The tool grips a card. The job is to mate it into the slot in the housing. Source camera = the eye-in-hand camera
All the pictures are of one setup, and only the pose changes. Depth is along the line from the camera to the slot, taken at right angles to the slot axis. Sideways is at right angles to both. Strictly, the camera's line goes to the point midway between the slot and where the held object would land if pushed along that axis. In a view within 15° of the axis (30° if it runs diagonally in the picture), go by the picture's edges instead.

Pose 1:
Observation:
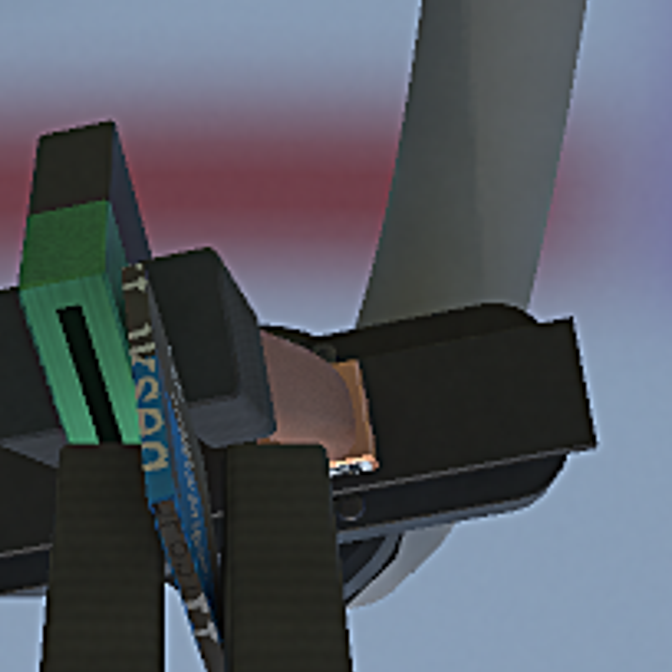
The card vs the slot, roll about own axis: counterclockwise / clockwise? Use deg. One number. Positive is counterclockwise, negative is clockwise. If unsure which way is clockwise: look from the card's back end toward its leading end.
0
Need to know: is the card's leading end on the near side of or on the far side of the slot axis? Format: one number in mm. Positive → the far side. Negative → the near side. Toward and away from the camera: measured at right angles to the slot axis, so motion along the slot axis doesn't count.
-6.5
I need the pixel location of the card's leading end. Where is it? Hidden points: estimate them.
x=163, y=366

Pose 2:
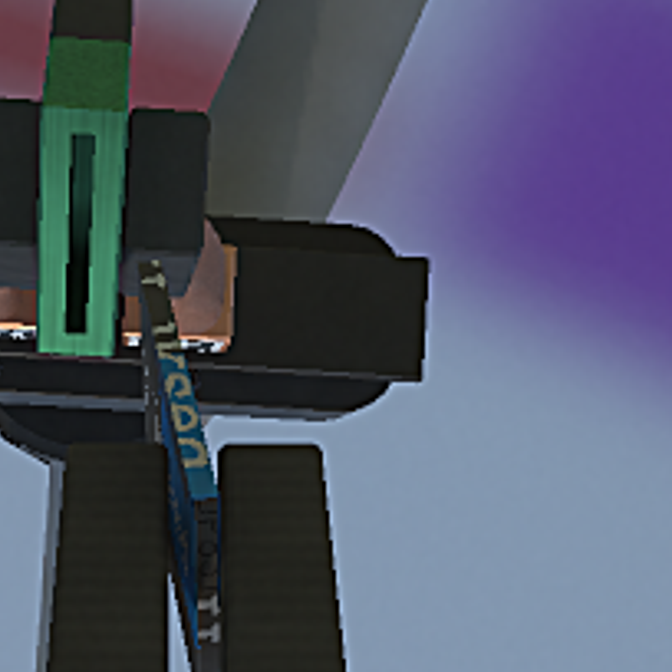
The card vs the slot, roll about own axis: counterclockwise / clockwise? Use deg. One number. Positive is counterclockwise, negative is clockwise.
6
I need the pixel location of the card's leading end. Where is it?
x=153, y=366

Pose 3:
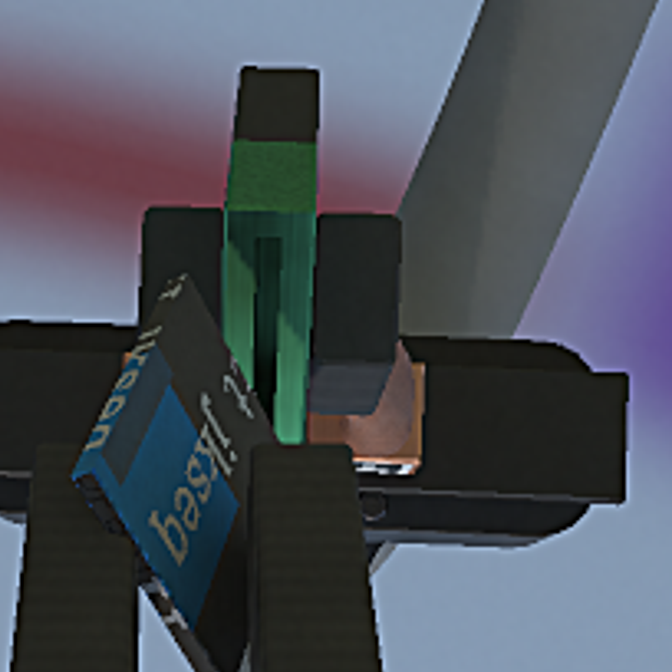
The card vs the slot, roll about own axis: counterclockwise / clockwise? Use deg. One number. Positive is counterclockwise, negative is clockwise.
28
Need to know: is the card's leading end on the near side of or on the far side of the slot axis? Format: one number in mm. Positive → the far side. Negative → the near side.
0.3
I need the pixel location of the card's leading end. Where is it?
x=237, y=381

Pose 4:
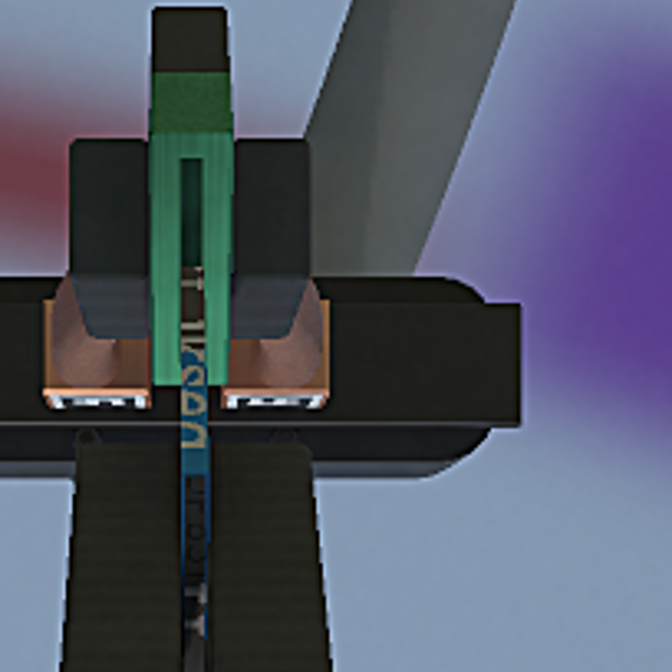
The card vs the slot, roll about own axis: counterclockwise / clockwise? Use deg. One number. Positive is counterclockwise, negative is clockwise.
0
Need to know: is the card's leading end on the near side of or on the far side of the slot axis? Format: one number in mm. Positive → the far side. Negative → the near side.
0.0
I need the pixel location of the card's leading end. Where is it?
x=192, y=376

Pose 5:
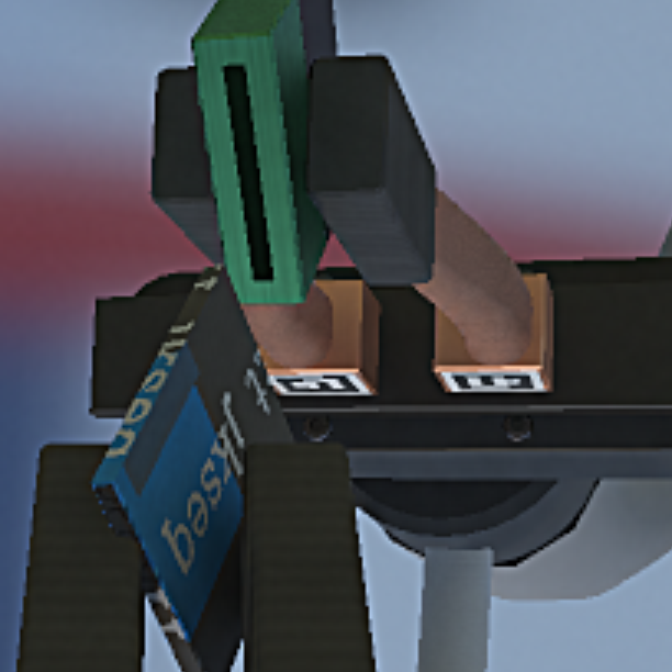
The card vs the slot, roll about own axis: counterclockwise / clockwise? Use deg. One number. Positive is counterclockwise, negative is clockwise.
11
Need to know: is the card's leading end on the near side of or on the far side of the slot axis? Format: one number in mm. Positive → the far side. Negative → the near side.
4.0
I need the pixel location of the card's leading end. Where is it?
x=257, y=372
